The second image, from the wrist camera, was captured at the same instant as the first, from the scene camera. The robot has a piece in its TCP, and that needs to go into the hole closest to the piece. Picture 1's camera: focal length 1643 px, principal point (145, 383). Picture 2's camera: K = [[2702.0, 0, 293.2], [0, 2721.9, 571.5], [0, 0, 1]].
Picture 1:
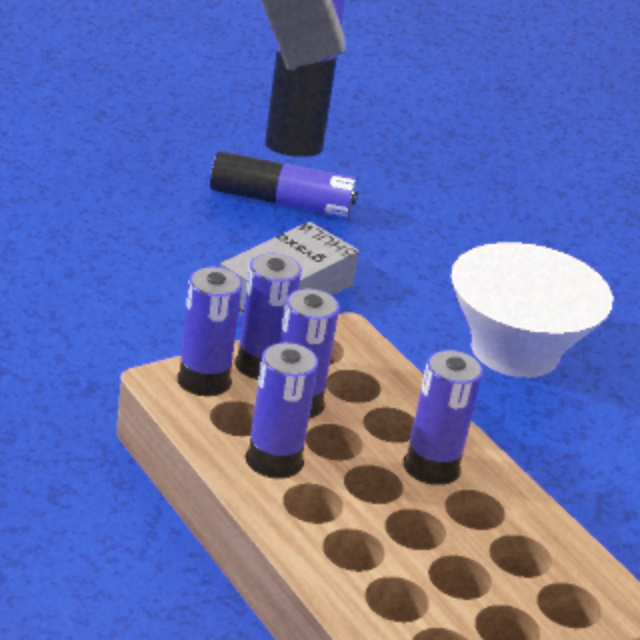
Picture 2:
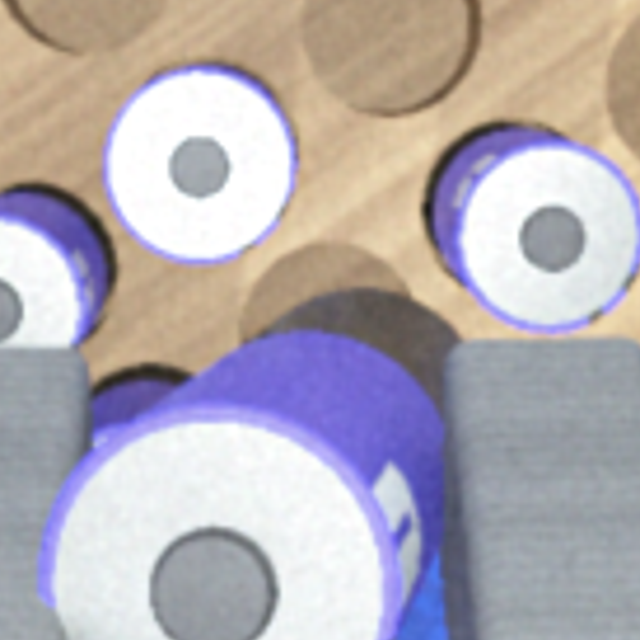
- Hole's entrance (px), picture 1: (238, 418)
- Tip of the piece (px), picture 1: (293, 147)
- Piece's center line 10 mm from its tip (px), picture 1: (299, 108)
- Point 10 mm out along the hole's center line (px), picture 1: (242, 389)
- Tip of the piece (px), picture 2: (363, 413)
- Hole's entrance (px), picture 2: (329, 331)
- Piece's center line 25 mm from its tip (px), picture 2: (304, 484)
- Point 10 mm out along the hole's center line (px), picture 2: (332, 344)
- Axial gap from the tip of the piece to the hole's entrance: 84.6 mm
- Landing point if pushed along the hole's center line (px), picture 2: (328, 281)
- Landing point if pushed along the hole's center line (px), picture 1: (254, 420)
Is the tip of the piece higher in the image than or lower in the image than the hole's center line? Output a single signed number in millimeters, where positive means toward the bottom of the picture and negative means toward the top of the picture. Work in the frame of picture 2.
-4.3
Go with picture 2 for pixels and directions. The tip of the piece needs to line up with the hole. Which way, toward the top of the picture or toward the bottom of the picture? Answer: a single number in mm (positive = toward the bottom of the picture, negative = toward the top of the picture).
4.3
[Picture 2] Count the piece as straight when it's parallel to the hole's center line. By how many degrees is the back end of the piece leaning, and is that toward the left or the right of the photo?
9°, toward the left.
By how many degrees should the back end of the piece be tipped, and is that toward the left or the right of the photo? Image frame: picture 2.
9°, toward the right.
